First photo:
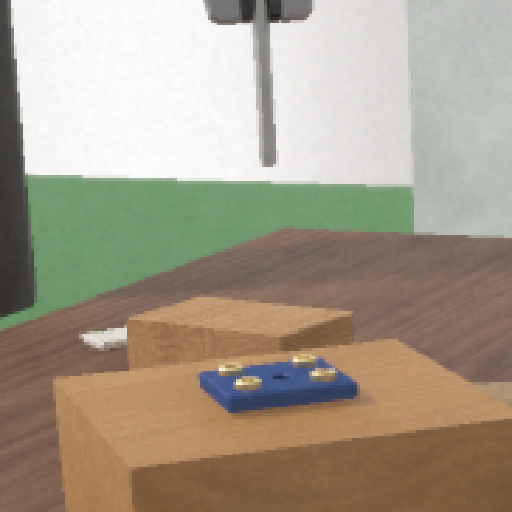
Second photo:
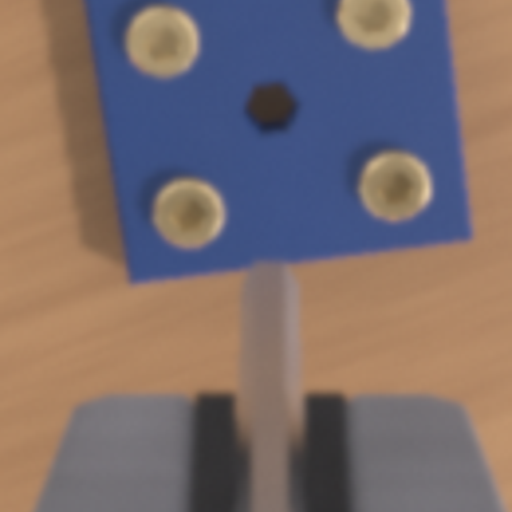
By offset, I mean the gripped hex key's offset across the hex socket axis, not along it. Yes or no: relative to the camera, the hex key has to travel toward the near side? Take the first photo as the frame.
Yes
